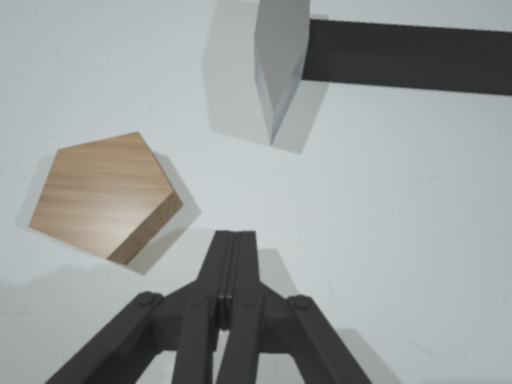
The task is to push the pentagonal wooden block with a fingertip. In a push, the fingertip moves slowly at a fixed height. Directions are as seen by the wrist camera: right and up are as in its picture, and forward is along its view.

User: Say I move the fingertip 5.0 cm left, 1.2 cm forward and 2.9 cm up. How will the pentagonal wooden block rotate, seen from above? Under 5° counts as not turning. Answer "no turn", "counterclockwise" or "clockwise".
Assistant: counterclockwise

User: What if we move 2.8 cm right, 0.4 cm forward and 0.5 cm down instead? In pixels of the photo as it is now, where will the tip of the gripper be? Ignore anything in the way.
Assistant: (297, 254)

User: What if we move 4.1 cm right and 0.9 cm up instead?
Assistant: (330, 224)

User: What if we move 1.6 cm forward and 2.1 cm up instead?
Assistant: (238, 197)

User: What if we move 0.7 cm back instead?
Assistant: (234, 249)
